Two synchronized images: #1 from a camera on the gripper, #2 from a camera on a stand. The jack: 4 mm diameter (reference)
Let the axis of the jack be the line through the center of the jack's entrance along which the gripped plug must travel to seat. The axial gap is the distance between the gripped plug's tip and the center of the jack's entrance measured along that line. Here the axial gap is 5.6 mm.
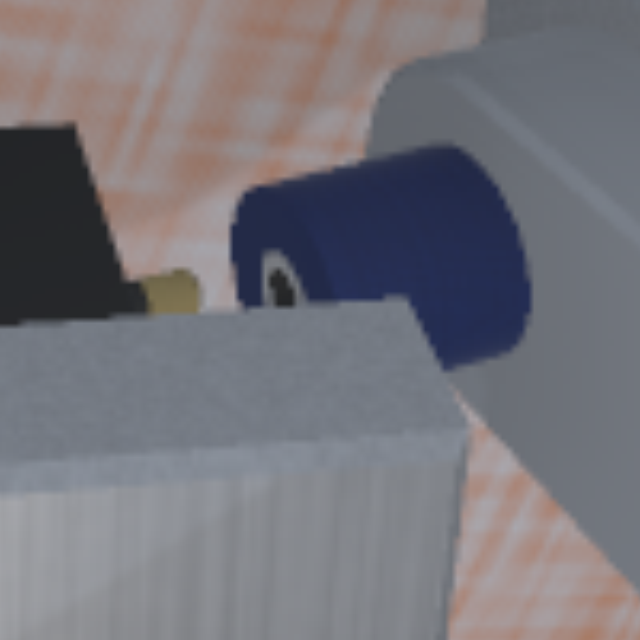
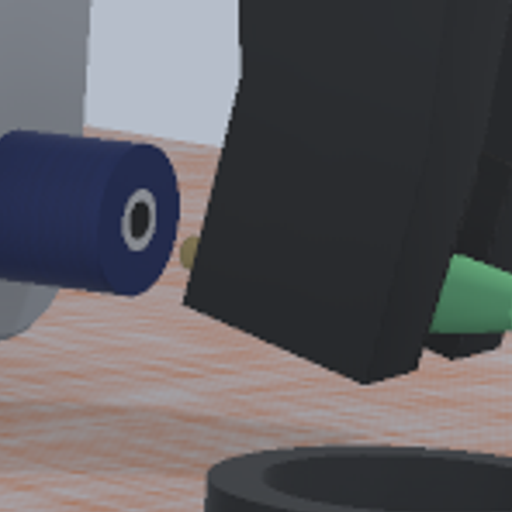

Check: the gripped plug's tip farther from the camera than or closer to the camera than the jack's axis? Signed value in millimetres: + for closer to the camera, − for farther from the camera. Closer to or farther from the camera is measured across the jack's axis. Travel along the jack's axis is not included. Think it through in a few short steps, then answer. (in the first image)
The first image: tip at [195, 290], jack at [283, 296]
The second image: tip at [185, 252], jack at [139, 219]
Let g be the gap along the axis, d the offset away from the first image's camera, and s the offset downward in the first image
s ≈ -1.8 mm
In the first image it looks 5.9 mm out along the axis: 0.91 g + 0.42 d = 5.9
In the second image it looks 2.7 mm across the axis (down is positive): 0.65 d - 0.76 s = 2.7
Solving: g = 5.5 mm, d = 2.0 mm
So: -2.0

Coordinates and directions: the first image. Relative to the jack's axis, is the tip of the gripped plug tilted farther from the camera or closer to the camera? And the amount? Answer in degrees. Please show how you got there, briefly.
If it were straight, the gripped plug would be seen about 67° from end-on
It's seen about 70° from end-on
Its back end leans 70 - 67 = 3° farther from the camera, so its tip points closer to the camera
So: closer, 3°
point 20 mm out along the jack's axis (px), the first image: [21, 363]
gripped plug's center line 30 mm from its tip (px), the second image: [455, 294]
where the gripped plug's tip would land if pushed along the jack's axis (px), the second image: [137, 246]
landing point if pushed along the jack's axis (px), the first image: [264, 273]
